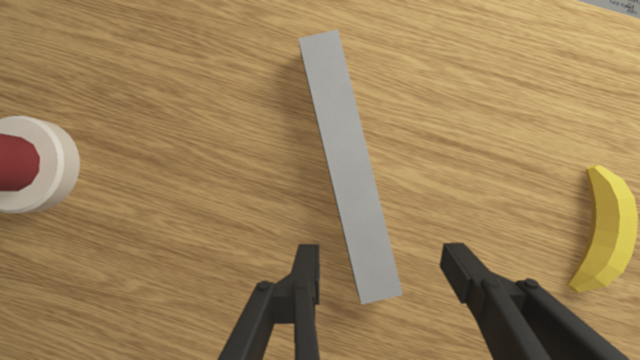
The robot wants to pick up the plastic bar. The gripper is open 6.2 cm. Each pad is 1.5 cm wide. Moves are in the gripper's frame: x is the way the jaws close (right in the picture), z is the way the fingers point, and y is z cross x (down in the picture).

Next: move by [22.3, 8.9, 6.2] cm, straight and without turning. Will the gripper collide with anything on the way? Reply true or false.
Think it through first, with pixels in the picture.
Path of the gripper's tip: [380, 255] to [630, 295]
Height above the table: 12.9 cm to 3.5 cm
Nothing is in the way.
Answer: false
